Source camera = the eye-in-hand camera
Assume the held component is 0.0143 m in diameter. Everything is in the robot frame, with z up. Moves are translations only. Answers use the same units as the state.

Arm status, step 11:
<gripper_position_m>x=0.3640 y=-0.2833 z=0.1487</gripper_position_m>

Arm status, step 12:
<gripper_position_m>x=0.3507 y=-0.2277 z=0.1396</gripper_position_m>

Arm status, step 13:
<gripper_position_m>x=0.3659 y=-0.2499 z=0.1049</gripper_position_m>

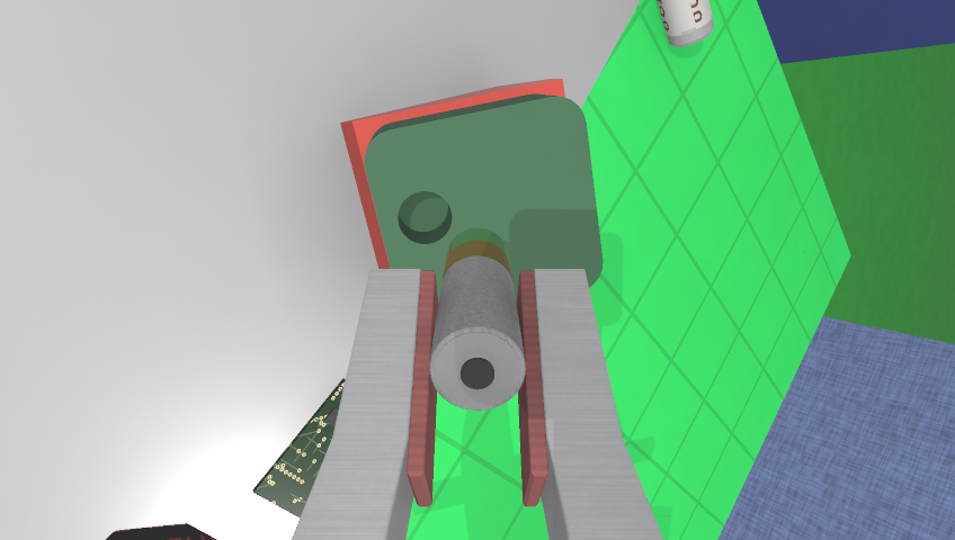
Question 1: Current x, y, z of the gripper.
x=0.3659 y=-0.2499 z=0.1049
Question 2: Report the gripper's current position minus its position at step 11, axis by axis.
x=0.0019 y=0.0334 z=-0.0438
